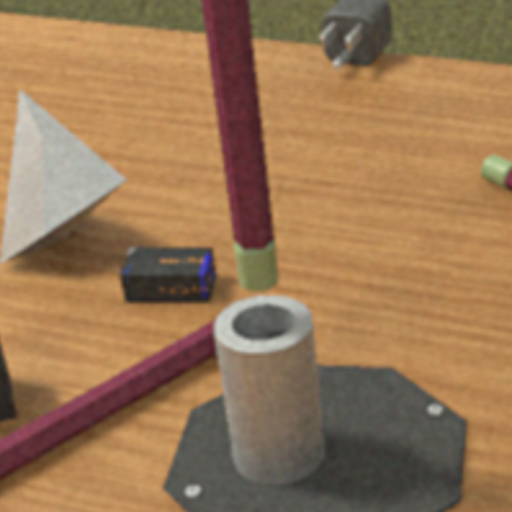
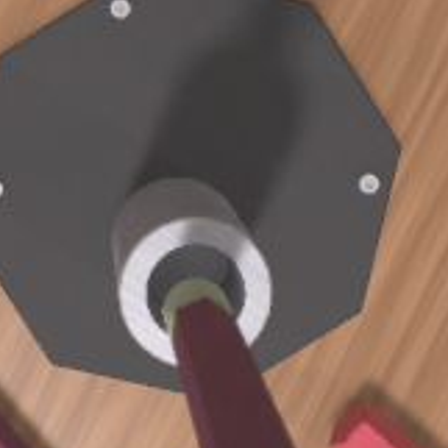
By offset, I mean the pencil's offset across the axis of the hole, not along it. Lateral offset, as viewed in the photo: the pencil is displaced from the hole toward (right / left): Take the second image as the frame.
Left

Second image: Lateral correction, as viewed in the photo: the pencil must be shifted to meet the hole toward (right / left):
Right
